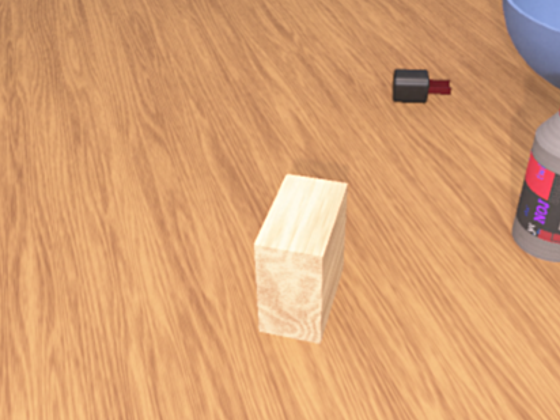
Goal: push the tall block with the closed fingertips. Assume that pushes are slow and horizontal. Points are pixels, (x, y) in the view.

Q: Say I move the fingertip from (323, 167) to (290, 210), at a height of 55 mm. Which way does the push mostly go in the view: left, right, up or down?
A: down

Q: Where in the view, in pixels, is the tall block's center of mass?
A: (303, 257)

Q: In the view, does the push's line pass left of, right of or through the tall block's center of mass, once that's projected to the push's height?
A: Left of it

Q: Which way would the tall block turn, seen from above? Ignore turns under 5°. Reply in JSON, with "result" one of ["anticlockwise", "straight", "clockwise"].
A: {"result": "anticlockwise"}
